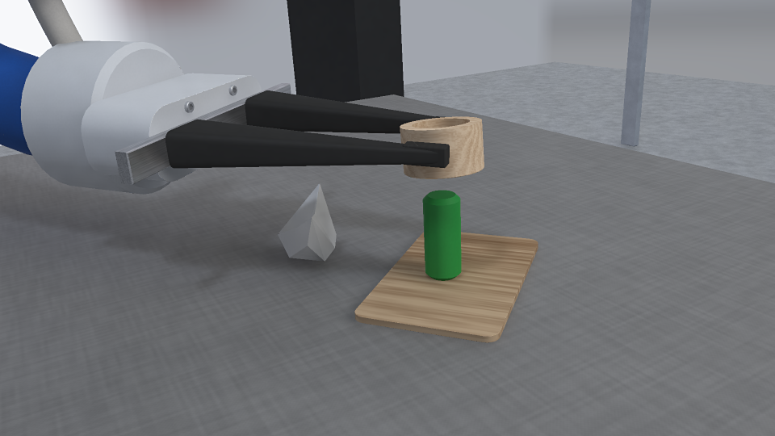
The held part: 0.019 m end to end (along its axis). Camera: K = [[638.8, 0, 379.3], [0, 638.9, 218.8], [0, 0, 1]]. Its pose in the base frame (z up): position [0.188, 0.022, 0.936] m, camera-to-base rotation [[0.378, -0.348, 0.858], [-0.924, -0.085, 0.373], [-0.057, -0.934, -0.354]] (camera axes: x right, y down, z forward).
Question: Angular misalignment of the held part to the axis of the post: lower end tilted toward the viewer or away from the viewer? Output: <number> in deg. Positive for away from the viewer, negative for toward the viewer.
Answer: -4.3
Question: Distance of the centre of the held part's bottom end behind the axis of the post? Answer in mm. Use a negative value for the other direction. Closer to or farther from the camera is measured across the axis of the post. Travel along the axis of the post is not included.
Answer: 0
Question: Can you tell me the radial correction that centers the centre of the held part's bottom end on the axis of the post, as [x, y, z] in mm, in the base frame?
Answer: [0.0, 1.3, 0.0]
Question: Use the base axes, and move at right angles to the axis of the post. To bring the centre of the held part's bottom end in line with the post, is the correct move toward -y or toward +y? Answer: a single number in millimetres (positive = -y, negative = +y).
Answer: -1
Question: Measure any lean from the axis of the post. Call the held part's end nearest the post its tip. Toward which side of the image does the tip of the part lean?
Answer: Right
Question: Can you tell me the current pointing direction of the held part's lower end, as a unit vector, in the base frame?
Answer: [-0.06, -0.07, -1.00]
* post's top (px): (441, 194)
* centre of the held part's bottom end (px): (443, 169)
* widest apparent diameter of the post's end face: 28 px
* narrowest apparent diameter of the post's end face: 9 px
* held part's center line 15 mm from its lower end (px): (441, 133)
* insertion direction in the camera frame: [0.06, 0.93, 0.35]
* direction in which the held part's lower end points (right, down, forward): [0.10, 0.96, 0.28]
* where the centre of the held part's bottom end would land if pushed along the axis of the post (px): (444, 194)
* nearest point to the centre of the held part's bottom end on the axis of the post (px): (440, 169)
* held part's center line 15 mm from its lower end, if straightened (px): (443, 133)
